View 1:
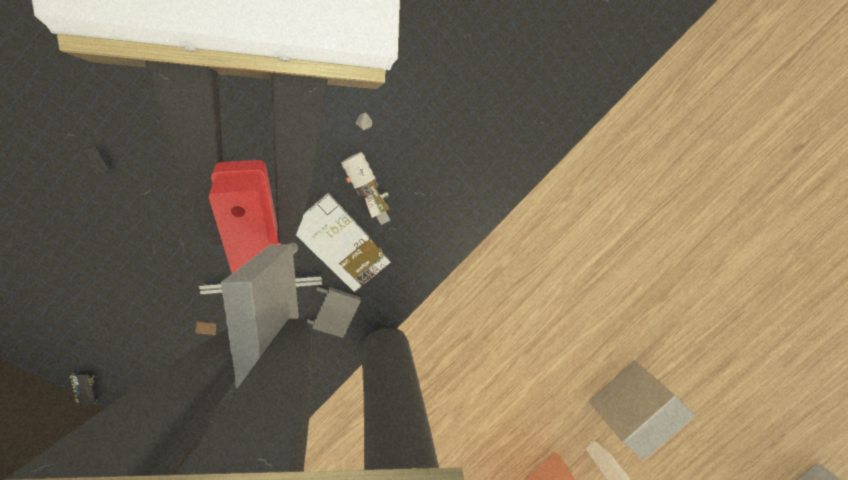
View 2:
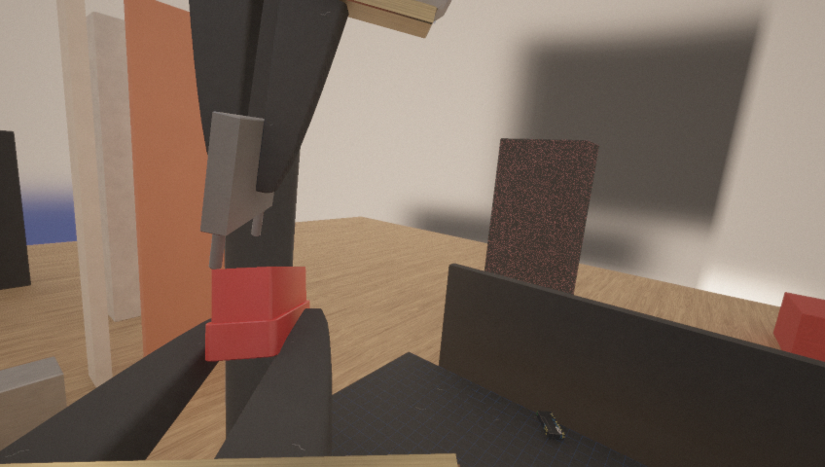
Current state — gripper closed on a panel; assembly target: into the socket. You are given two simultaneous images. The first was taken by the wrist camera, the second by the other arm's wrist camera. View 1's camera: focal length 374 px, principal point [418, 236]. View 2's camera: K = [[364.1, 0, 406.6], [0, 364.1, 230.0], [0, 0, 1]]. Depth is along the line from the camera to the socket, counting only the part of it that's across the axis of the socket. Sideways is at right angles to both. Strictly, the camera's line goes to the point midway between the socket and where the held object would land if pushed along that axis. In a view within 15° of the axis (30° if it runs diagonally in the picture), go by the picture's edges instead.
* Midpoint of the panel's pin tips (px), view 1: [297, 295]
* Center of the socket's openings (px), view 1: [249, 257]
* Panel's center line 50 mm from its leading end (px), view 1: [253, 359]
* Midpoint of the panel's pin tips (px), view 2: [238, 249]
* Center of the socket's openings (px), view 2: [269, 267]
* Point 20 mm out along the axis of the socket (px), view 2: [268, 215]
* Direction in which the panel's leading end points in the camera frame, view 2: [-0.23, 0.95, 0.23]
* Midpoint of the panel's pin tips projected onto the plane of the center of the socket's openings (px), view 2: [238, 269]
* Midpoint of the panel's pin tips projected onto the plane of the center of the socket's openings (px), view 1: [297, 283]
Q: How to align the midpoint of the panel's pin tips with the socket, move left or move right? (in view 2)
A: Right
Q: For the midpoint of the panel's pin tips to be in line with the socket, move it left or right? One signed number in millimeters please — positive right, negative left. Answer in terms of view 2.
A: 11.3
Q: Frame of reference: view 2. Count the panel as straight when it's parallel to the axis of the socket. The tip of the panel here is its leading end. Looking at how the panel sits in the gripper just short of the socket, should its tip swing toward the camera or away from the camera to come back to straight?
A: Its tip should swing 24° toward the camera.
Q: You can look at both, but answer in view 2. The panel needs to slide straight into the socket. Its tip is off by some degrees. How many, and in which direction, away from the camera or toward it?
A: 24 degrees, away from the camera.
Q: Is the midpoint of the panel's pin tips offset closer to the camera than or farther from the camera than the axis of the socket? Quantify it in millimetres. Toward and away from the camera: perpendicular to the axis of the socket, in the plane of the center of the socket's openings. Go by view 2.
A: Farther, 22.0 mm
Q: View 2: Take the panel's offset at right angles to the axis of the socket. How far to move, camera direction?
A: 22.0 mm toward the camera.
